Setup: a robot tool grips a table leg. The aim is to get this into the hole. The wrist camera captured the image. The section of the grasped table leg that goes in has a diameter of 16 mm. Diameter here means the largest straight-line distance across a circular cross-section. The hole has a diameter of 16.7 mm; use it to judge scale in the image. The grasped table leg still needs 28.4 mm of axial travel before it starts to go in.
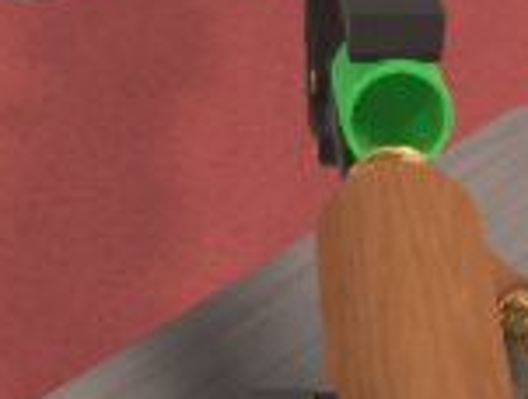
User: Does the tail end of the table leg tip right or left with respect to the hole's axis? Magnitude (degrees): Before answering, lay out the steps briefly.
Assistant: Tip at (392, 192)
50 mm back along its center line: (411, 331)
If it were straight, that would be at (435, 337)
The difference has a component of 21.0 px left
At about 8.09 px/mm, that's 21.0 / 8.09 = 2.6 mm
Its tail end leans asin(2.6 / 50) = 3° that way, so its tip points right
Final answer: 3° left
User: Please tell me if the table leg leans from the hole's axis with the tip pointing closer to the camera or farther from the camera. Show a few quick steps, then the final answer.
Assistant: Tip at (392, 192)
50 mm back along its center line: (411, 331)
If it were straight, that would be at (435, 337)
The difference has a component of 12.5 px closer to the camera
At about 7.13 px/mm, that's 12.5 / 7.13 = 1.8 mm
Its tail end leans asin(1.8 / 50) = 2° that way, so its tip points farther from the camera
Final answer: farther
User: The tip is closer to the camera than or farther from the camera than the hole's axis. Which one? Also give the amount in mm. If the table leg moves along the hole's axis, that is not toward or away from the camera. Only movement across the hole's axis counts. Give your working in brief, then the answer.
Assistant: Tip at (392, 192), hole at (397, 119)
Gap along the axis ≈ 28.4 mm
Pushed straight in, it lands at (374, 134)
Its miss has a component of 6.5 px farther from the camera
Scale that way ≈ 5.5 px/mm
Offset = 6.5 / 5.5 = 1.2 mm
Final answer: 1.2 mm farther
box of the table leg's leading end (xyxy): [346, 148, 438, 235]
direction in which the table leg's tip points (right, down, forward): [0.00, -0.50, 0.87]
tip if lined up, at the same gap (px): (417, 176)
